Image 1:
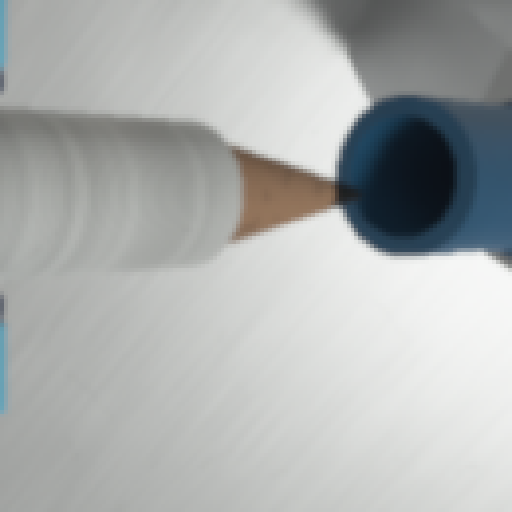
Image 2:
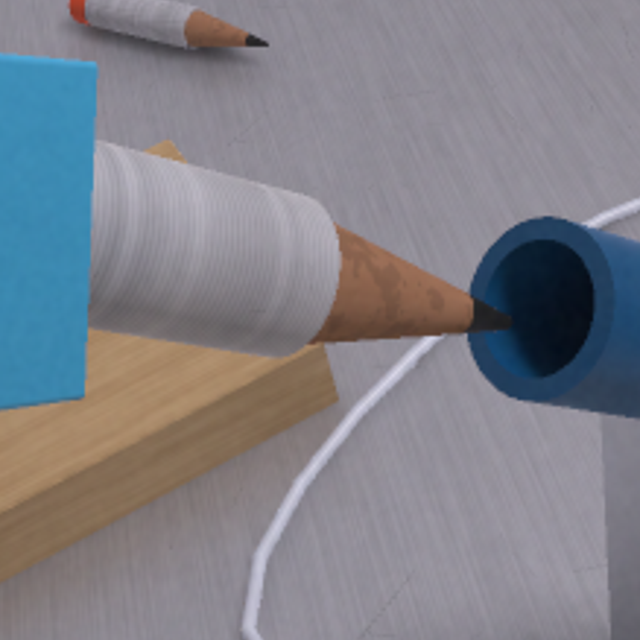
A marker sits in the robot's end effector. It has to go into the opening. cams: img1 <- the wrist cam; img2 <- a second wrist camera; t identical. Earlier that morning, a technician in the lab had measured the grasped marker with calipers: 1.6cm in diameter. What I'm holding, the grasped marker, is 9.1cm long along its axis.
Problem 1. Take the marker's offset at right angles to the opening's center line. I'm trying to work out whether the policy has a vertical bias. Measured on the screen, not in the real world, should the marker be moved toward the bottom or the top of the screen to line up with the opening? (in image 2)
Top
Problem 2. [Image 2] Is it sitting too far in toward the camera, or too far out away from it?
Too far in toward the camera
